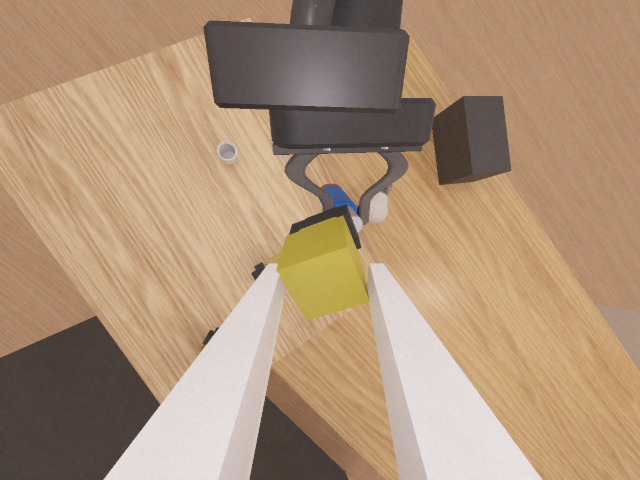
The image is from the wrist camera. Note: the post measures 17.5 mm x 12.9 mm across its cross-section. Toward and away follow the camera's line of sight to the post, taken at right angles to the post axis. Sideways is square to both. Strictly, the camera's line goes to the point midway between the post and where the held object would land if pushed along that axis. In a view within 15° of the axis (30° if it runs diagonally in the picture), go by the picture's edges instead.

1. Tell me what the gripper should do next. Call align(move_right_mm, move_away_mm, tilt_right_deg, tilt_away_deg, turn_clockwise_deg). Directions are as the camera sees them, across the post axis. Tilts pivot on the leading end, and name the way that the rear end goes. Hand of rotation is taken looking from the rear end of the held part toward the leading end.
align(14.1, 10.0, 10, -1, 22)

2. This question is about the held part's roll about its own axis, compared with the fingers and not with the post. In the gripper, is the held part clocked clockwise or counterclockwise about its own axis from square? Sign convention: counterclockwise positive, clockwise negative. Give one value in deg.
22

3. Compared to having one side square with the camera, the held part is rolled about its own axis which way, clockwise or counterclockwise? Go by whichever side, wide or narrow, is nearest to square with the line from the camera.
Counterclockwise

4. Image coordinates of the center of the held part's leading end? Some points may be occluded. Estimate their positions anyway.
(325, 224)

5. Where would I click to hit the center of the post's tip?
(350, 225)

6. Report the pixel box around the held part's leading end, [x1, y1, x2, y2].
[304, 206, 347, 241]

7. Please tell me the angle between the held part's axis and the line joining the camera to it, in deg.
26 degrees

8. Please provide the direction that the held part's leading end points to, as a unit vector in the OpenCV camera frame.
[0.00, -0.50, 0.87]

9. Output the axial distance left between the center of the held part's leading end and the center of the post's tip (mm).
2.3 mm

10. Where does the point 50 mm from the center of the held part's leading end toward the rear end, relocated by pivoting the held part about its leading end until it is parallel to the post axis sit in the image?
(340, 260)

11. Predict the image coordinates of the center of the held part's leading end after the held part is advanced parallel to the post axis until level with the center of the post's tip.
(325, 223)
